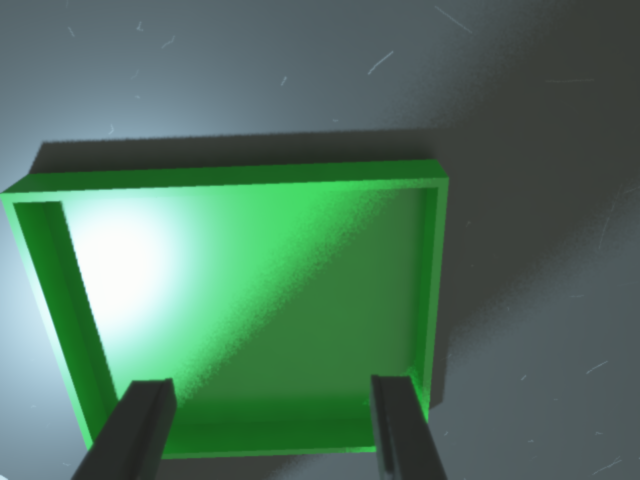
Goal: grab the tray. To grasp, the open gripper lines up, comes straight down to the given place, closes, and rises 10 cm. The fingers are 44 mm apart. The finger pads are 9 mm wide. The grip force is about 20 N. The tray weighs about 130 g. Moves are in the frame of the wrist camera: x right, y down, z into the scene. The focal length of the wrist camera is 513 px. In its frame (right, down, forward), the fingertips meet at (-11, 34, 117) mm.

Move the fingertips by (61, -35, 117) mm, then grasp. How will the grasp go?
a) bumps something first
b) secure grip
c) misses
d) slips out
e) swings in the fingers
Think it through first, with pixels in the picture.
Open fingertips: (381, 237) and (478, 236)
Their height above the table: 14 mm
Way in: clear.
The fingers overlap it by 10 mm from their tips.
Width at the pads: 3 mm
Once gripped, the pads press on it head-on.
Weight: about 130 g
Center of mass: (247, 319), 102 mm horizontally from the middle of where it's gripped
The pads can hold that.
Answer: b

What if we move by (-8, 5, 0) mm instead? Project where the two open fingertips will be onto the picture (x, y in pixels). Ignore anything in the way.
(141, 411) and (336, 407)

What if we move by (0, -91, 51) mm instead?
(219, 64) and (354, 63)
